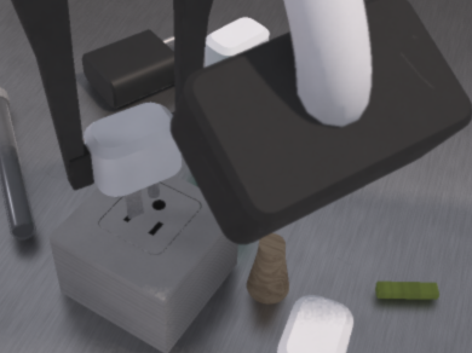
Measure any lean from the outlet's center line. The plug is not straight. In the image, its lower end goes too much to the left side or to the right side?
right
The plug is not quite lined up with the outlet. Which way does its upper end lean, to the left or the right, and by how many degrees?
To the left, 2.1°
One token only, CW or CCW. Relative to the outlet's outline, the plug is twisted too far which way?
CW
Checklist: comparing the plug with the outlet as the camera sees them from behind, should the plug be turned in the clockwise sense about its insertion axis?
No
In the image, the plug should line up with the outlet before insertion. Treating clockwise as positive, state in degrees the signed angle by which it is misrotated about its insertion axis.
+28.5°
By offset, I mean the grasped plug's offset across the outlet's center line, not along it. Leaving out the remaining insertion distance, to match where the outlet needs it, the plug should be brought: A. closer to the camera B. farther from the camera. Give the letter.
B
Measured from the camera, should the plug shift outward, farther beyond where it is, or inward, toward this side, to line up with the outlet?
Outward
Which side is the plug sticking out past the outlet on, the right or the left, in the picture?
left
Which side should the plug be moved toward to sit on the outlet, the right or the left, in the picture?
right
